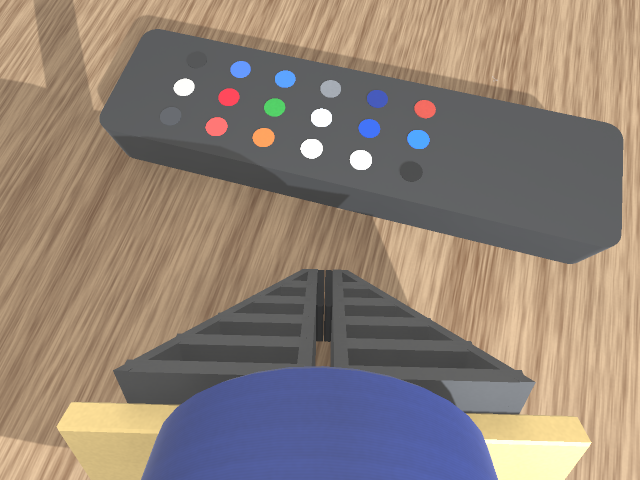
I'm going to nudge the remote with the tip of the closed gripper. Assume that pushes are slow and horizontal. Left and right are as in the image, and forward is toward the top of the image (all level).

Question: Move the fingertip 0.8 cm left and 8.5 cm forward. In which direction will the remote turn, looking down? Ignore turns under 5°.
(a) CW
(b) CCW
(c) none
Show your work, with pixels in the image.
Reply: The push goes from (324, 287) to (301, 66).
In the image, it goes mostly up.
The center of mass is at (355, 141).
The push's line passes left of the center of mass.
Pushing up, left of the center of mass, turns it clockwise.
Answer: a

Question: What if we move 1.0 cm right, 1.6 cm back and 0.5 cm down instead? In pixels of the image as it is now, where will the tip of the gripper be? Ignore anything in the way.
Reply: (357, 343)

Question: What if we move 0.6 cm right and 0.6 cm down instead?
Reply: (341, 291)
